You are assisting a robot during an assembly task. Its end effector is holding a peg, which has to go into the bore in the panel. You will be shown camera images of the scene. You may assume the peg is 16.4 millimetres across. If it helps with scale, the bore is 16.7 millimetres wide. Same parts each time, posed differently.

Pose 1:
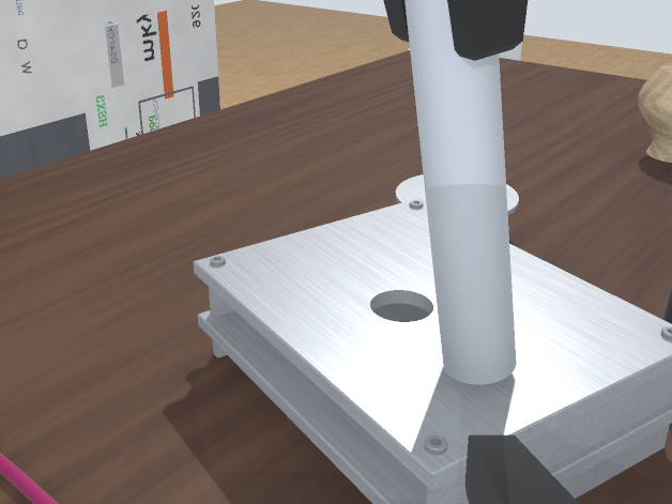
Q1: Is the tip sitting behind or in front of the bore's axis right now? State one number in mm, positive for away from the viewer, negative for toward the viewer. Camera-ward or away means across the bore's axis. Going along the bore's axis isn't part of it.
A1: -26
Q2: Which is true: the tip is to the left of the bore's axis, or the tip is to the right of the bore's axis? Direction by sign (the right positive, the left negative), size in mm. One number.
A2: 20
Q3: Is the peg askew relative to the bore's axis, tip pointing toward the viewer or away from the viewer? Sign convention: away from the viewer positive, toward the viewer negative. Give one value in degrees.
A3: 3
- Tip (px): [479, 362]
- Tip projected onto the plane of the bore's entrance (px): [478, 369]
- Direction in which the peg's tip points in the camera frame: [0.17, 0.88, 0.44]

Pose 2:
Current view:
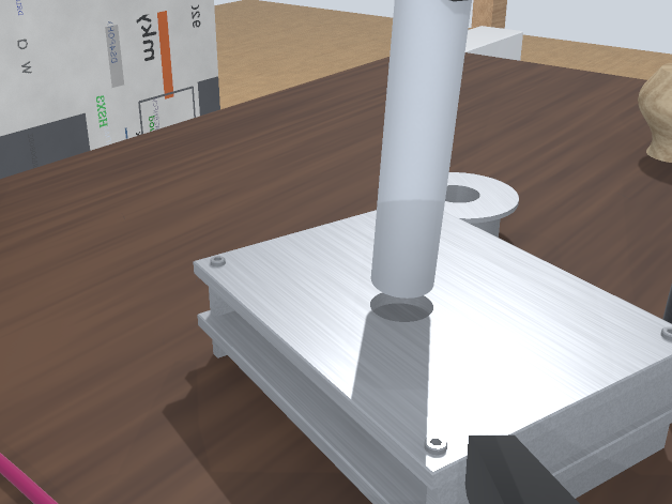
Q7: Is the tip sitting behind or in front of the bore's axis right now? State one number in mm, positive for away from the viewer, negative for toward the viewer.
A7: 0
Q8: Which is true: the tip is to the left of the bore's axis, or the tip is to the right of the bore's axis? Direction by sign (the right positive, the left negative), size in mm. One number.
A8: 0
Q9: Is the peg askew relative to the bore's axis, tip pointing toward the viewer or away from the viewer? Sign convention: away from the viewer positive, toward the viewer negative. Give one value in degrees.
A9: 5
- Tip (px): [402, 280]
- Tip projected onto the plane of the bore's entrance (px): [401, 305]
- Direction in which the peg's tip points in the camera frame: [-0.02, 0.86, 0.51]

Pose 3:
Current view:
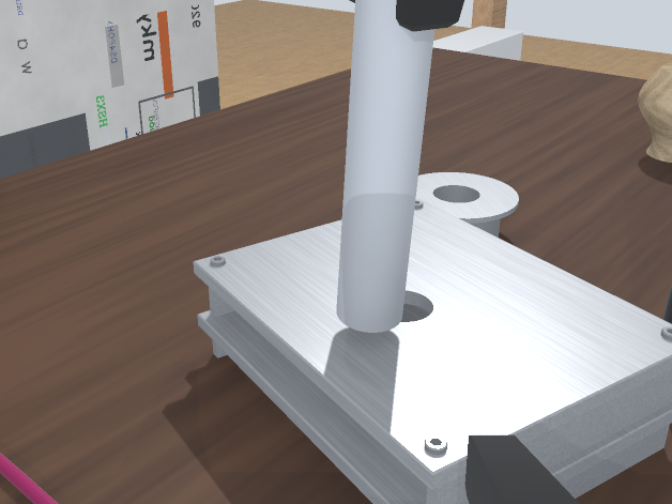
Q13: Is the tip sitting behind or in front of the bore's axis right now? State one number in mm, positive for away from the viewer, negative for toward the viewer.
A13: -13
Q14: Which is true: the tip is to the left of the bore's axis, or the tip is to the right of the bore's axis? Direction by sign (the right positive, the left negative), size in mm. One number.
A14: -8
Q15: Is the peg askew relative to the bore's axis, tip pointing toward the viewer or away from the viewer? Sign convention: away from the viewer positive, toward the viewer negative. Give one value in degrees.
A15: 5
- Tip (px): [369, 312]
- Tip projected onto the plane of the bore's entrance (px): [368, 330]
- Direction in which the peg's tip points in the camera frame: [-0.02, 0.86, 0.51]

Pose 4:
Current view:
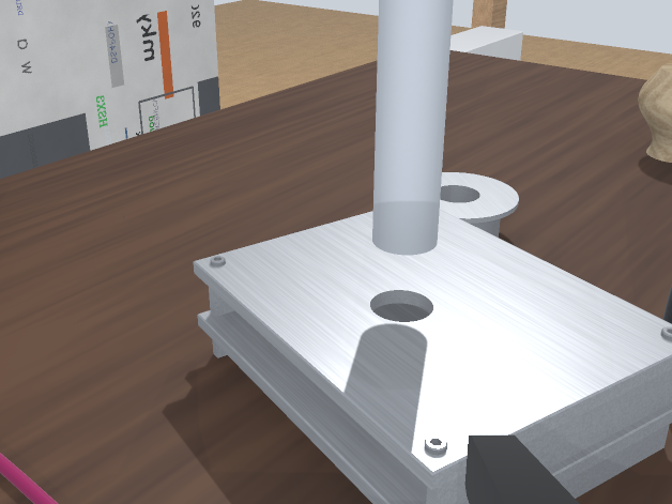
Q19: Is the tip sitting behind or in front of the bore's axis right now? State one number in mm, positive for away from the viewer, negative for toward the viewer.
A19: 0
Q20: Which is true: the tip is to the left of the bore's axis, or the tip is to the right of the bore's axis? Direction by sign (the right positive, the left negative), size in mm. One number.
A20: 0
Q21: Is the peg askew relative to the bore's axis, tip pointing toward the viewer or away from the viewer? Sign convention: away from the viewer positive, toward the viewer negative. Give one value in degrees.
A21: 0
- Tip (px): [404, 240]
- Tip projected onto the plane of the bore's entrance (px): [401, 305]
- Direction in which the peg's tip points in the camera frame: [0.02, 0.90, 0.43]

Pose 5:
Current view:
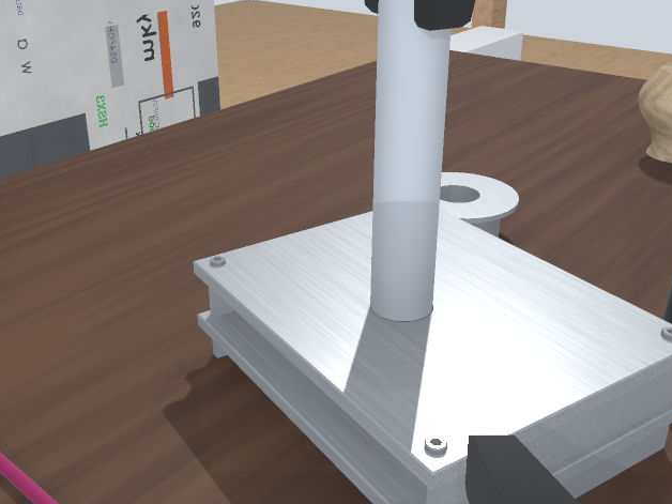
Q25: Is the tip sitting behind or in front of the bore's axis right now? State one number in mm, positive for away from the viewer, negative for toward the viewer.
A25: 0
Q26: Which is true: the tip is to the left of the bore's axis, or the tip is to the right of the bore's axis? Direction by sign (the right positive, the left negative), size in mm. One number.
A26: 0
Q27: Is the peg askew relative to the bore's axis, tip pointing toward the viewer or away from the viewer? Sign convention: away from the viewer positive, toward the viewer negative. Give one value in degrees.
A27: 0
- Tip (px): [401, 304]
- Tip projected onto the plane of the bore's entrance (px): [401, 305]
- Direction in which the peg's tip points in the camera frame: [0.02, 0.90, 0.43]

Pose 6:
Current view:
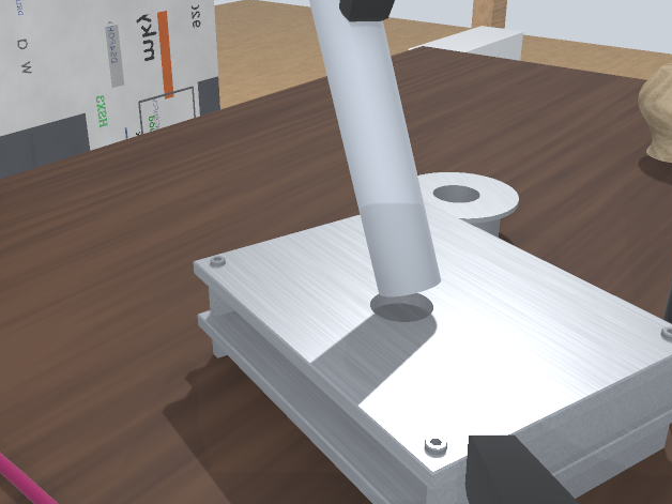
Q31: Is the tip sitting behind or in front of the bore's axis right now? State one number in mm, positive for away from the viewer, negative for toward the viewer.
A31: -2
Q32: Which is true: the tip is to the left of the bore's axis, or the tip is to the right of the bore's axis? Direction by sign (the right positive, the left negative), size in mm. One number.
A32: 2
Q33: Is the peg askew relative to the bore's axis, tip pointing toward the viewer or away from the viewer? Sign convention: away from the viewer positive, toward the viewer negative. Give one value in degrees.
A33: -15
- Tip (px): [409, 286]
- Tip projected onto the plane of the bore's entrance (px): [408, 309]
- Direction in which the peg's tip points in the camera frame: [0.24, 0.96, 0.14]

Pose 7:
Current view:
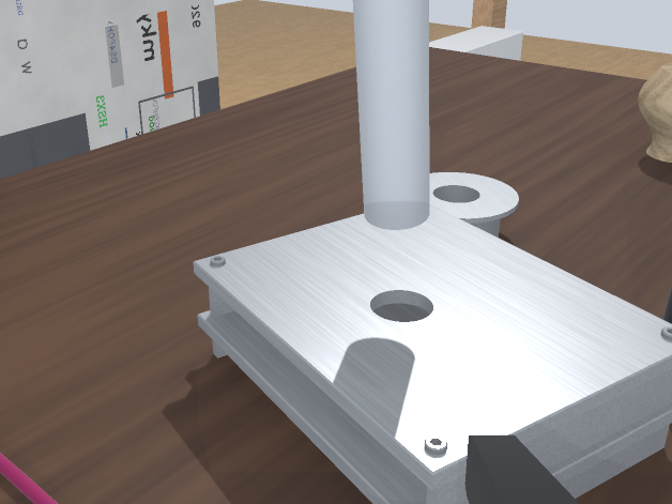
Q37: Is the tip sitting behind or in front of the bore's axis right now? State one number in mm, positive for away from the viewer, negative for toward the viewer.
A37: 1
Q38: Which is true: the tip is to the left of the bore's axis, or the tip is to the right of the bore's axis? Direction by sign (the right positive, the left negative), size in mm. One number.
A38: -2
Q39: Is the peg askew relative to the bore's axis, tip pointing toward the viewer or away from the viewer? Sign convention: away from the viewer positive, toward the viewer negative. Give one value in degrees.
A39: 7
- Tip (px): [396, 213]
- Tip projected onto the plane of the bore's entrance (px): [392, 303]
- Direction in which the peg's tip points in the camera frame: [0.09, 0.85, 0.52]

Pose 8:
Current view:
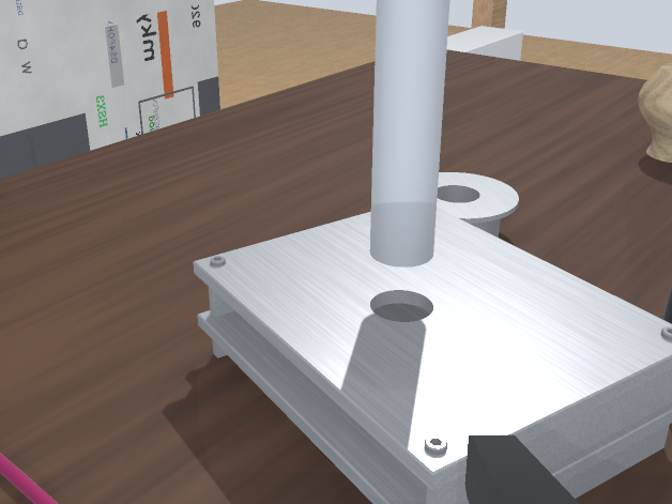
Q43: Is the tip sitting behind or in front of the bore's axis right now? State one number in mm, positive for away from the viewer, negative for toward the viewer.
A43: 2
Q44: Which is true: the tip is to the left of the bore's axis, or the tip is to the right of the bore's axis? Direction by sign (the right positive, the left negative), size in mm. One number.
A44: -1
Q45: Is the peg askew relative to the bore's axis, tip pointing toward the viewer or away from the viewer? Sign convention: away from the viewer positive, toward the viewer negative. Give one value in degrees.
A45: 0
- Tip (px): [401, 252]
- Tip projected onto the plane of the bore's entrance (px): [399, 301]
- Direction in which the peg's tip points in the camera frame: [0.02, 0.90, 0.43]
